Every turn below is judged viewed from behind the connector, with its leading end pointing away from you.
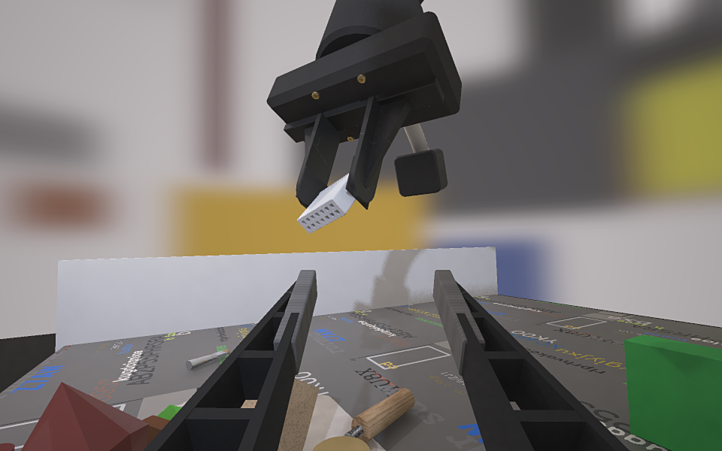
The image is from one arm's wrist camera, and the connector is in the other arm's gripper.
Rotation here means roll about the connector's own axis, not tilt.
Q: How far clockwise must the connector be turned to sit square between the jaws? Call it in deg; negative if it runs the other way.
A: -19
